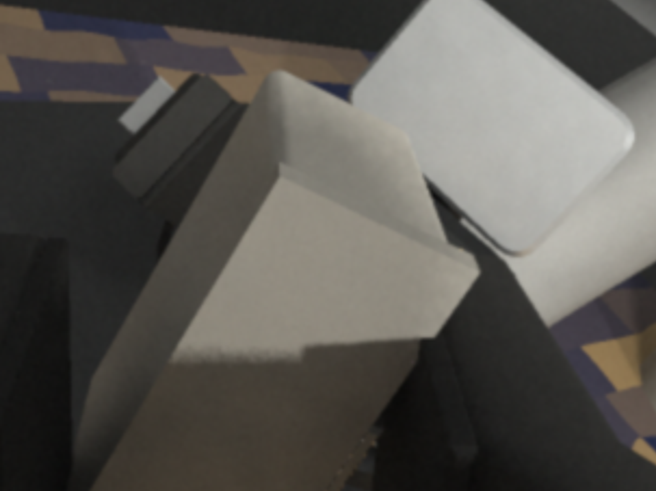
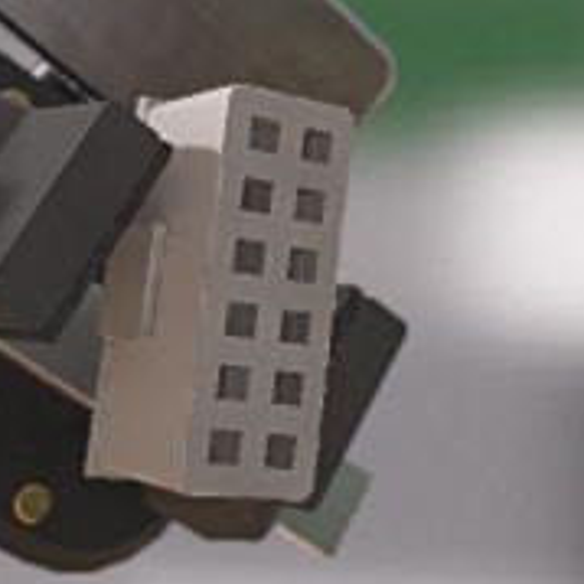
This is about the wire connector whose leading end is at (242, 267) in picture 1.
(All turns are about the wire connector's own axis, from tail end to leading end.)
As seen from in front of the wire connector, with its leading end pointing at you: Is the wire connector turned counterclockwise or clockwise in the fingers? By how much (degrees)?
Counterclockwise, 25 degrees
